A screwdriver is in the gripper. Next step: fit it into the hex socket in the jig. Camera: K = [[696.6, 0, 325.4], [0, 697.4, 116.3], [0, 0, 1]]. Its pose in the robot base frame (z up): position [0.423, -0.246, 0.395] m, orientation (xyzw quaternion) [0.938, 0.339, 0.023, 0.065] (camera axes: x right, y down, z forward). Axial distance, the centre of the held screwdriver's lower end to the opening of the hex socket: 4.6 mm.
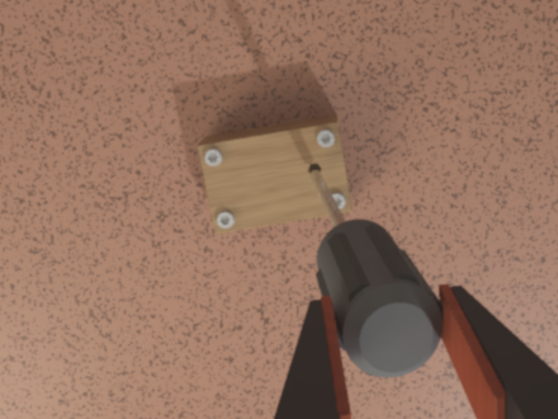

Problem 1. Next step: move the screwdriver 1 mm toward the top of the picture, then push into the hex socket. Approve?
Not yet. Tilt the screwdriver's rear end 9 degrees to the left and 3 degrees toward the top of the picture, pivoting on its tip. Turn it 6 degrees anticlockwise, as seen from its rear end. Then make that move, and guide it straight in.
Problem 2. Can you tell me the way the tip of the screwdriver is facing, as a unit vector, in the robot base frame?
[-0.15, -0.05, -0.99]
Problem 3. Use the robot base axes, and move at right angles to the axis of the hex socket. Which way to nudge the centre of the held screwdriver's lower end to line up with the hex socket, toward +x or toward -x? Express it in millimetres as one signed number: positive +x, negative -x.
-1
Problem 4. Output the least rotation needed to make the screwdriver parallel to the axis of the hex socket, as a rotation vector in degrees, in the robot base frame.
[3, -9, 0]
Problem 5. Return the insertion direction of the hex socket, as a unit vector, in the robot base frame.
[0.00, 0.00, -1.00]
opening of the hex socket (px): (314, 169)
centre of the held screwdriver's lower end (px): (315, 174)
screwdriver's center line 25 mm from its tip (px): (325, 194)
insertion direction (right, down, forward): [0.00, -0.14, 0.99]
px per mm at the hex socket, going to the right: 2.6
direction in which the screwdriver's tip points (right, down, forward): [-0.15, -0.19, 0.97]
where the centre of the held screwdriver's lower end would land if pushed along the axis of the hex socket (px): (315, 172)
